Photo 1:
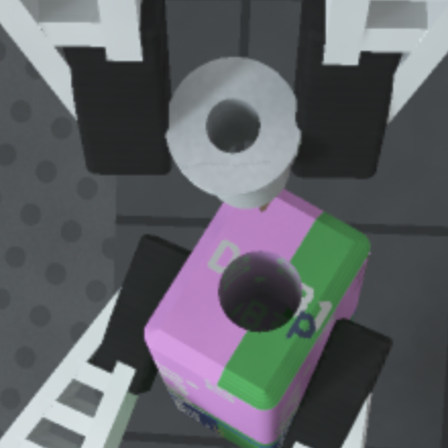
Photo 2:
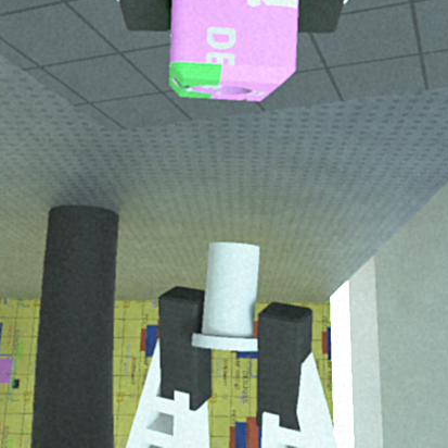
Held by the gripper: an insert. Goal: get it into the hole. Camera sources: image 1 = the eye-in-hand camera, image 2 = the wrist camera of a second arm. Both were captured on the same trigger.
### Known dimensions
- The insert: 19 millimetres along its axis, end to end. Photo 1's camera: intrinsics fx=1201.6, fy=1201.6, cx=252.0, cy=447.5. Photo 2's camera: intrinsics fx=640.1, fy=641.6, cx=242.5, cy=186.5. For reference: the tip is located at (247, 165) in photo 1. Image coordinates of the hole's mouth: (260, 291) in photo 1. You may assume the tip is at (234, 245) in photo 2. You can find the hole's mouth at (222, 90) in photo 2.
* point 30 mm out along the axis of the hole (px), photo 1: (256, 212)
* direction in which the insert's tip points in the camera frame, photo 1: [0.07, -0.04, 1.00]
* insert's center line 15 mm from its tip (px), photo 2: (228, 326)
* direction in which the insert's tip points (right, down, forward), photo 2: [0.07, -0.98, 0.19]
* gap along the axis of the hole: 29 mm
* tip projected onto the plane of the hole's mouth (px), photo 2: (240, 94)
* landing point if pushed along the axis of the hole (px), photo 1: (252, 248)

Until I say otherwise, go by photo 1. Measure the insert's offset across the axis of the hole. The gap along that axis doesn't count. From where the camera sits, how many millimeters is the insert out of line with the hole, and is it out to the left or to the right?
1 mm, to the left

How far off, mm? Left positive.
1 mm

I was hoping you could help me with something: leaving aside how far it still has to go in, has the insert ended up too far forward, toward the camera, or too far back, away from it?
back

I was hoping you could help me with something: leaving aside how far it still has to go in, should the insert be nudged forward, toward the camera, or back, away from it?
forward

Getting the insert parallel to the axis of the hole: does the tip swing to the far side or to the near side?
near side

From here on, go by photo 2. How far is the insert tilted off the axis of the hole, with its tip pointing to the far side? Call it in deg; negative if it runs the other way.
11

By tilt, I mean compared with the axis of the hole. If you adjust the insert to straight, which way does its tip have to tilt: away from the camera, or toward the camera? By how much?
Toward the camera, 11 degrees
